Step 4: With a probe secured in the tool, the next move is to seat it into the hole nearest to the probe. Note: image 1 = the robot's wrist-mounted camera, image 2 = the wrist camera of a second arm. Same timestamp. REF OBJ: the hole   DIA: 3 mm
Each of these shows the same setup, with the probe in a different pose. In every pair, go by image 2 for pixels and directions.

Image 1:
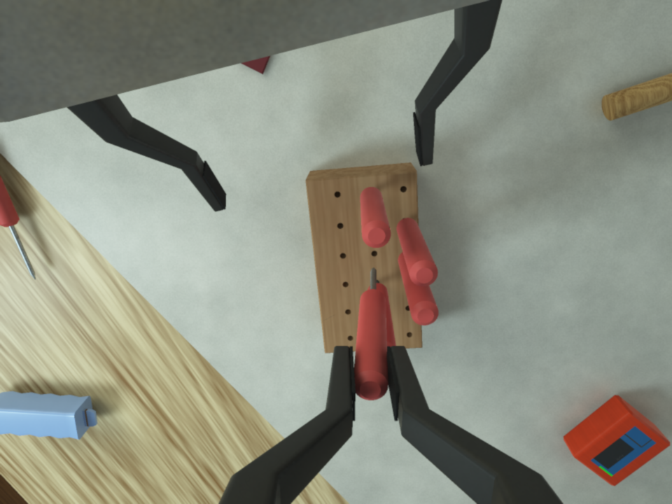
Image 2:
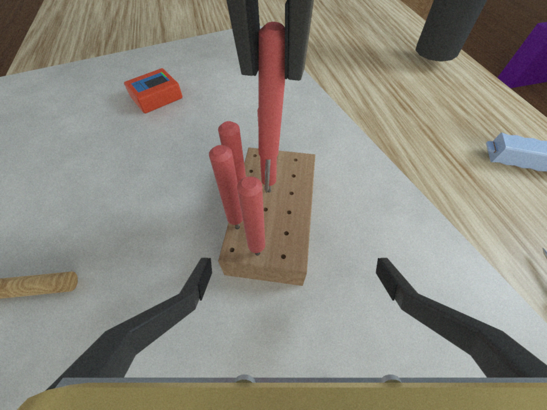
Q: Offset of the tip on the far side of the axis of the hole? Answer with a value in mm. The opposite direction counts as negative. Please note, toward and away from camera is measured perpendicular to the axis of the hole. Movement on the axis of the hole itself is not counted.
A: -1
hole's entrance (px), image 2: [265, 209]

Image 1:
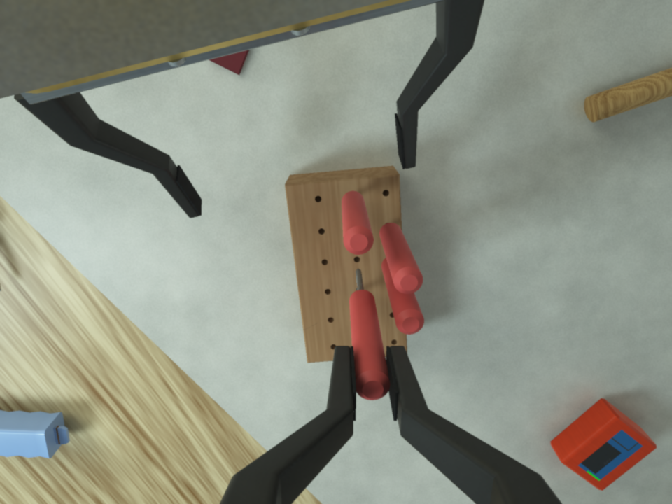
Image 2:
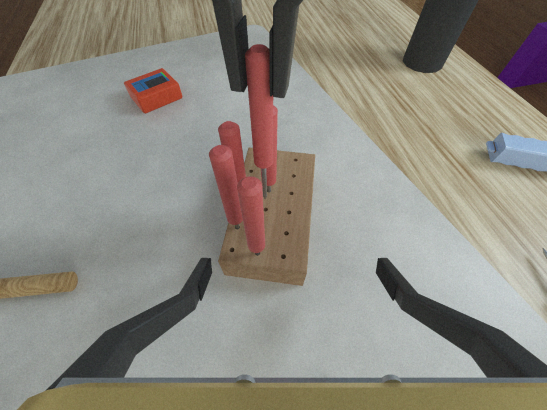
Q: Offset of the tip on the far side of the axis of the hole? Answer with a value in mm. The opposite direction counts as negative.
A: 0
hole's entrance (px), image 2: [265, 209]

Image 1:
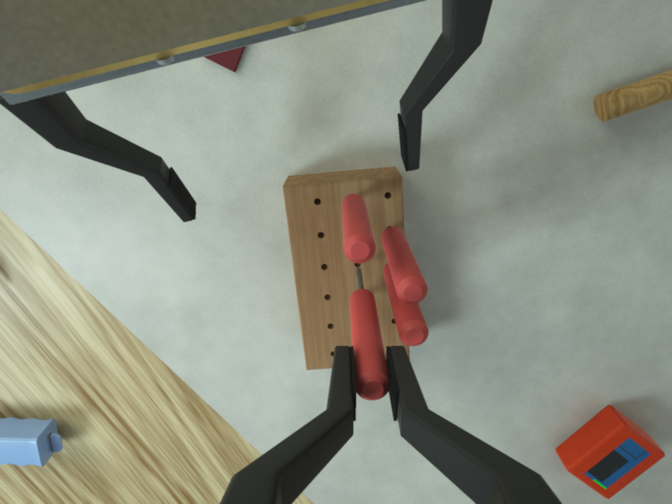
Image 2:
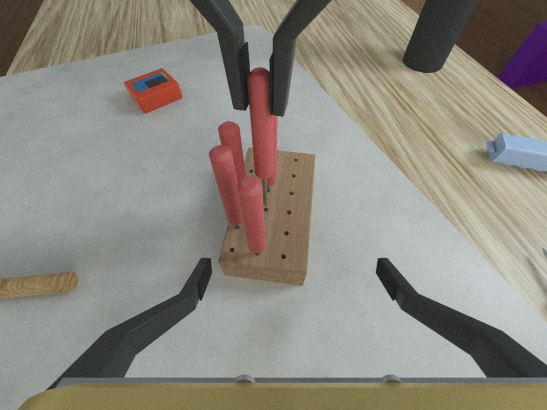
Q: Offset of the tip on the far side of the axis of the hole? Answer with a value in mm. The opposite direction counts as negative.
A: 0
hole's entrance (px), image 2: [265, 209]

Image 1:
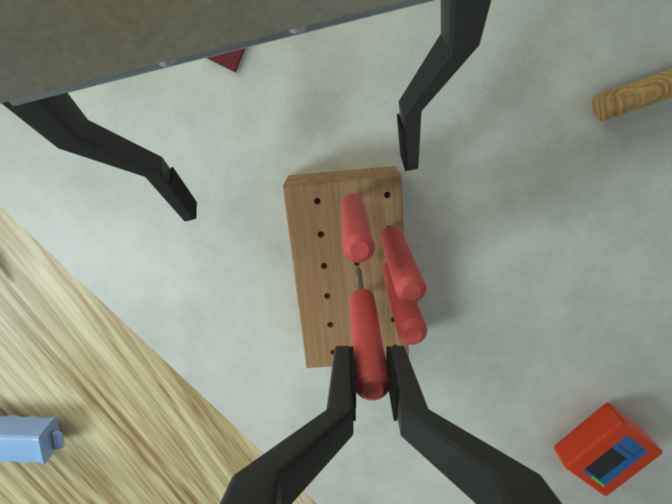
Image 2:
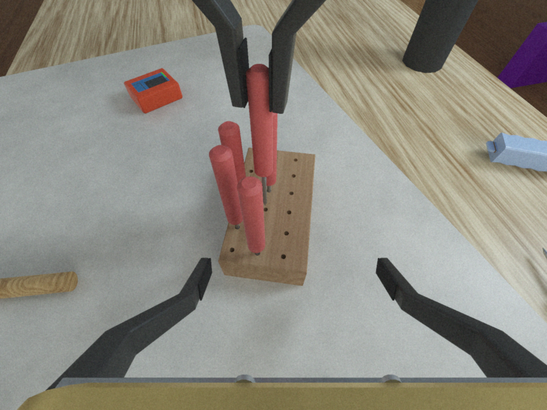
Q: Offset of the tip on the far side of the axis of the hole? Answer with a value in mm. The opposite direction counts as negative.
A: 0
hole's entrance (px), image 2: [265, 209]

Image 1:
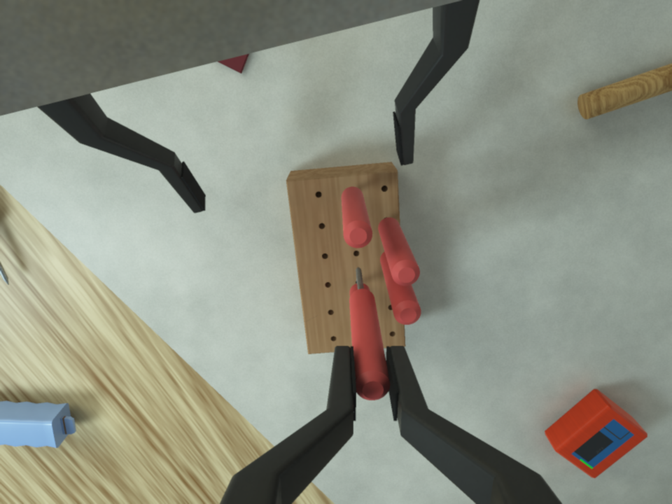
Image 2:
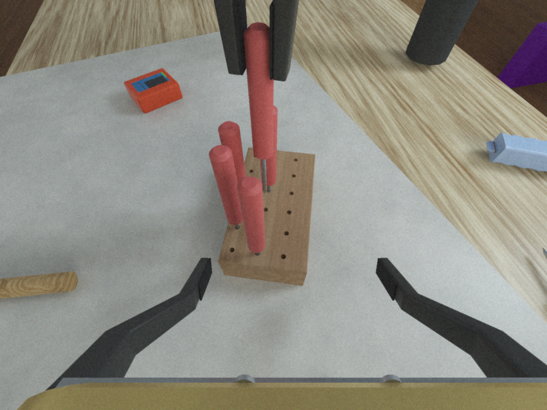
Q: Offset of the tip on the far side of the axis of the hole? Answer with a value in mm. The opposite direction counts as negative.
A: 0
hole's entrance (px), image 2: [265, 209]

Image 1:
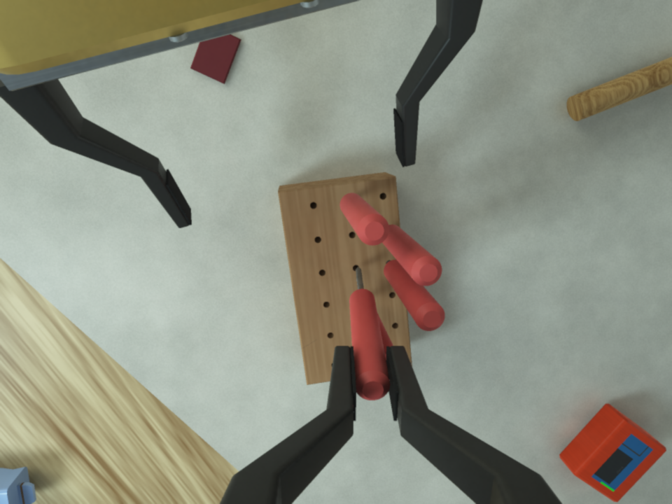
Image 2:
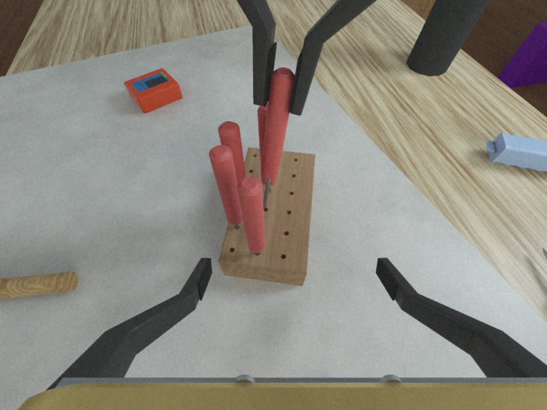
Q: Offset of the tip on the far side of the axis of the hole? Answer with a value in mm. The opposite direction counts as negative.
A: 0
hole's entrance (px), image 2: [265, 209]
